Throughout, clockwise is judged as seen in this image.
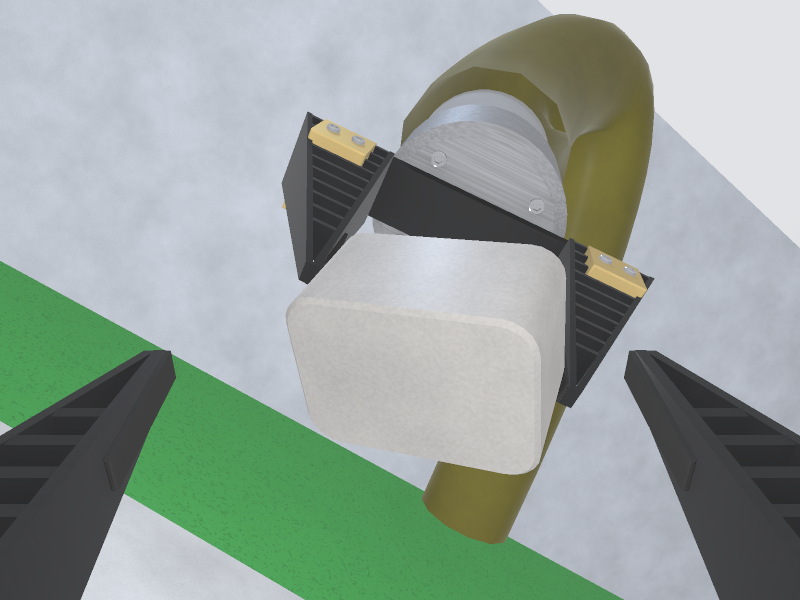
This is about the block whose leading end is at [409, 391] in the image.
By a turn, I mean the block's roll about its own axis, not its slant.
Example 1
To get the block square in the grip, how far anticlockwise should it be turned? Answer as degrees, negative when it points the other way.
-28.9
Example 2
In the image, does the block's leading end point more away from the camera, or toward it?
toward
